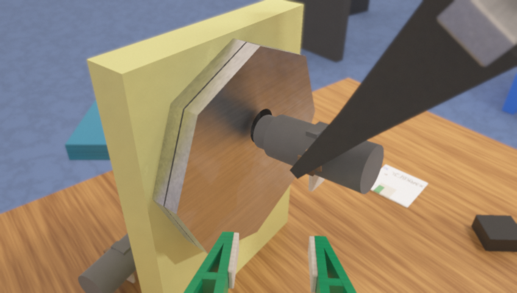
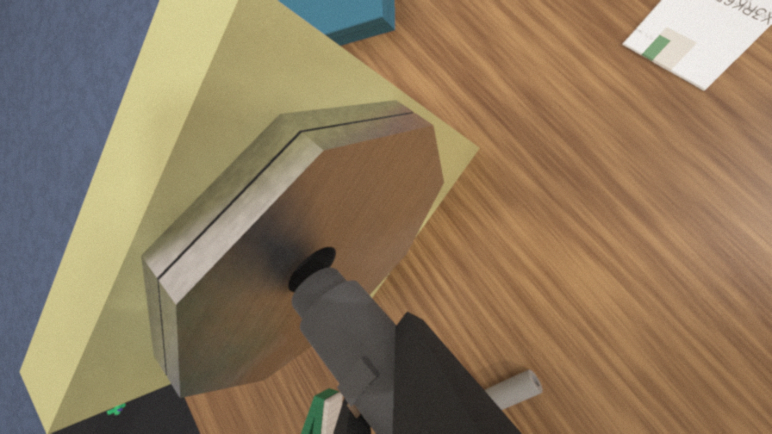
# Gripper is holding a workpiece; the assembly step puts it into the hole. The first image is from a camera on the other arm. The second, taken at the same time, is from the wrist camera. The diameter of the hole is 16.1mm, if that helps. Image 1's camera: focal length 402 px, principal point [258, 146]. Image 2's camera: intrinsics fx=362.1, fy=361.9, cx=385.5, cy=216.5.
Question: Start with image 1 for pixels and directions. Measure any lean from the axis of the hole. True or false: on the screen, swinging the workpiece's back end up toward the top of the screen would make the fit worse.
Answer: True

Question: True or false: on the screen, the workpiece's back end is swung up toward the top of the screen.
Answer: True

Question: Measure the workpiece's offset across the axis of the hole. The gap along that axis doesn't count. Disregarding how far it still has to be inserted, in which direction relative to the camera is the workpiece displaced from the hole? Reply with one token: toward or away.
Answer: toward

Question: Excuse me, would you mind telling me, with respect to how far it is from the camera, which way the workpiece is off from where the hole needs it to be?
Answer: Too near the camera

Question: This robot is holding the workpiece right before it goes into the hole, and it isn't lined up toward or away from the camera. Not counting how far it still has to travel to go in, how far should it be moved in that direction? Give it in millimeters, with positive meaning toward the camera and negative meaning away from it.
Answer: -2.8 mm

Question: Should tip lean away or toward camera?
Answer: toward

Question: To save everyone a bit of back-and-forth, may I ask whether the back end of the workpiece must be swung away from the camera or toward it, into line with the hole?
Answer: Away

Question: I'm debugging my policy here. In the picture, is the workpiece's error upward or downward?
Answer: Downward

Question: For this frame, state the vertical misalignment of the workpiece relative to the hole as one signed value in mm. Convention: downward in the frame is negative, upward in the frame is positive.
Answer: -1.8 mm
